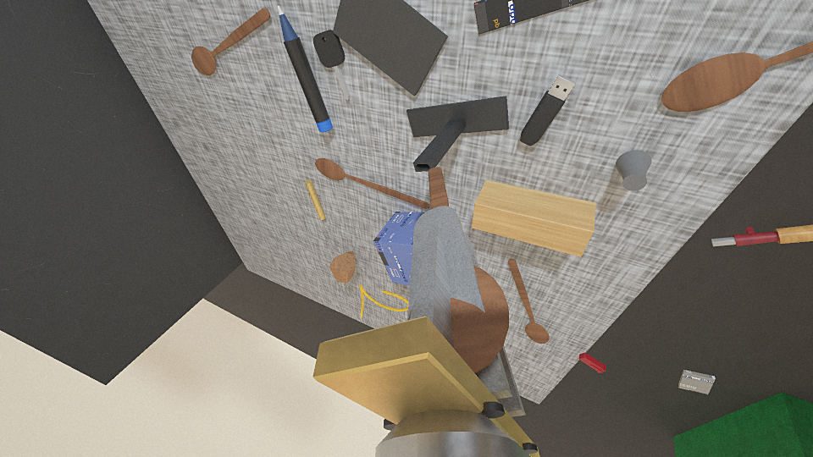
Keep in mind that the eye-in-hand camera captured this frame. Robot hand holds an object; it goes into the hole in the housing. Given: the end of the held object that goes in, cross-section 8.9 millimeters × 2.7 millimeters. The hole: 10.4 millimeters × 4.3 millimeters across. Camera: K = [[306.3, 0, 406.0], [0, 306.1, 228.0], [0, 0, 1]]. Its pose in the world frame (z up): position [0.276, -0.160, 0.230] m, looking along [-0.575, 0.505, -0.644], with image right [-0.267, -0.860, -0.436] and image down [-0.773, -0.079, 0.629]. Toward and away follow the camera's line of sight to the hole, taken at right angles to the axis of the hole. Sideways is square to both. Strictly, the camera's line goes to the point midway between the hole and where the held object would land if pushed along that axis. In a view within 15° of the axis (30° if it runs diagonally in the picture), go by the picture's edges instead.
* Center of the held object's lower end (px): [434, 168]
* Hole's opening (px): [422, 167]
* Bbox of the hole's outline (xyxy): [415, 164, 429, 169]
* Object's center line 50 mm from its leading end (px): [438, 199]
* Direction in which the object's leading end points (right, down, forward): [0.04, -0.47, 0.88]
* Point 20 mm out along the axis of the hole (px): [409, 182]
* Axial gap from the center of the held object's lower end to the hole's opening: 3.3 mm
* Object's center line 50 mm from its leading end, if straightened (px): [399, 215]
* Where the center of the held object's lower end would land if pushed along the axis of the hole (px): [436, 166]
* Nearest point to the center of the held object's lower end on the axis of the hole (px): [420, 169]
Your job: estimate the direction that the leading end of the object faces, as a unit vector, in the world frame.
[-0.15, 0.45, -0.88]
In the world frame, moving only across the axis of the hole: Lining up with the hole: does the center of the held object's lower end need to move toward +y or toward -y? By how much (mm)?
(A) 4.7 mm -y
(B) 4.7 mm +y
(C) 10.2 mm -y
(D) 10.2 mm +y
D
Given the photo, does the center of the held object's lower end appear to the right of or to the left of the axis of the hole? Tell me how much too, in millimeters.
Right, 6.9 mm
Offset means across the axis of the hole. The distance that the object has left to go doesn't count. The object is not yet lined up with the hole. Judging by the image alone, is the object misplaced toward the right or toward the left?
Toward the right
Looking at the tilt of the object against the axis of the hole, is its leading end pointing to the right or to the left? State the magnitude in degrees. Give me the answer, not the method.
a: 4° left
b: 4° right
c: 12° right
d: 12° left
d
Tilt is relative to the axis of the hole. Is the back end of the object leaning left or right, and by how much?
Right, 12°
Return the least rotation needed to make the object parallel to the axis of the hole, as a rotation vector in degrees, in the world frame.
[-27, -9, 0]
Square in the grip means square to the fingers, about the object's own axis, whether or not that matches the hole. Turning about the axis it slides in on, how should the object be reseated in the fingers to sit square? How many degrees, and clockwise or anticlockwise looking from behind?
8 degrees anticlockwise
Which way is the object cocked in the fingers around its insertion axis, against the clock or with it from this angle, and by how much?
With the clock, 8°
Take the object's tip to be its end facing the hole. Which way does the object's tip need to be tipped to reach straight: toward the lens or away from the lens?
Toward the lens, by 26°.
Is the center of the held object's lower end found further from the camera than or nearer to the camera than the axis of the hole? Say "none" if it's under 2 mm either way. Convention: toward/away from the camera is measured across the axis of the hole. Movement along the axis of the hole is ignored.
Nearer
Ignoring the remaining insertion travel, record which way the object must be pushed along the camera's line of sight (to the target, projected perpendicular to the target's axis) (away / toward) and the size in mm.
Away, 7.5 mm
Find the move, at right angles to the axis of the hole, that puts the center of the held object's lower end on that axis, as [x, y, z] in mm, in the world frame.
[-0.3, 10.2, 0.0]
